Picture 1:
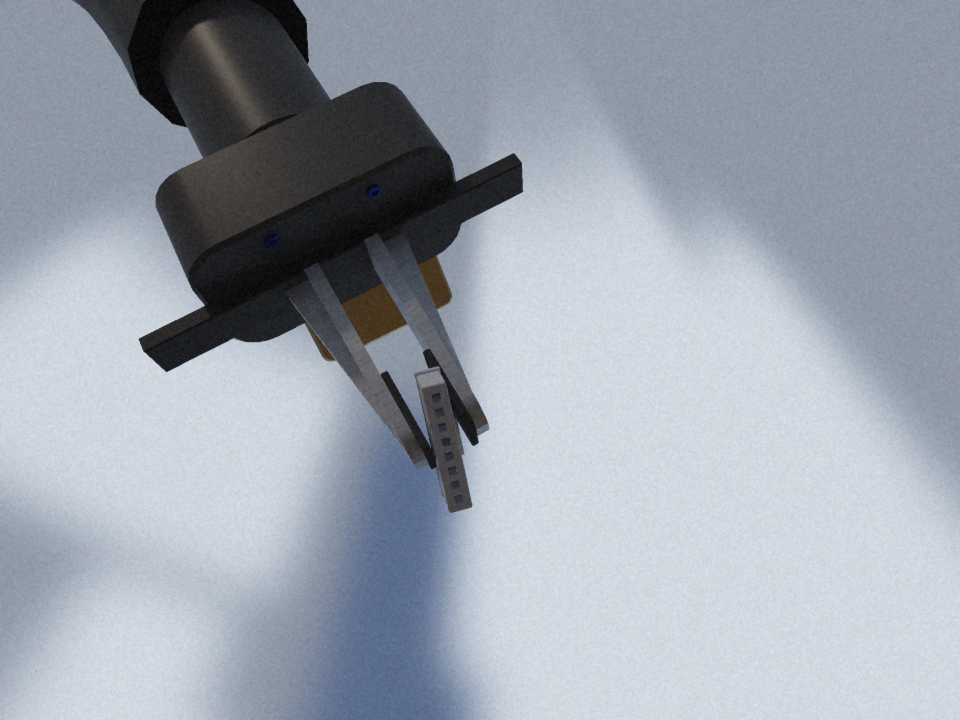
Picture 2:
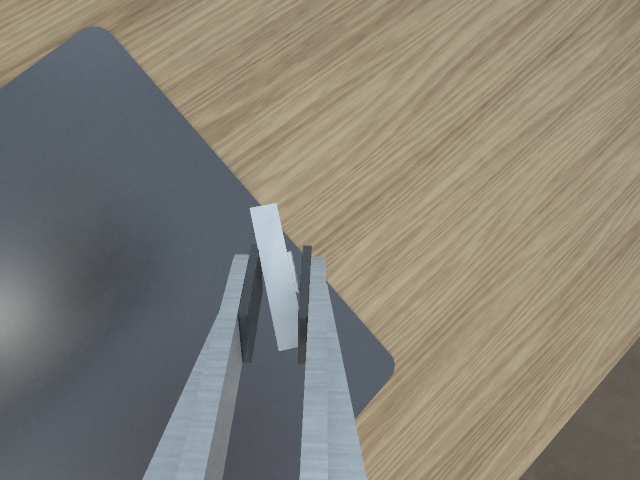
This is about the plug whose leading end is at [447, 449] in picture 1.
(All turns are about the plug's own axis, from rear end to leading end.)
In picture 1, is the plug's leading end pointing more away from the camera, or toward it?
toward
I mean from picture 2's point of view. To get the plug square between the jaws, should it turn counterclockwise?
no
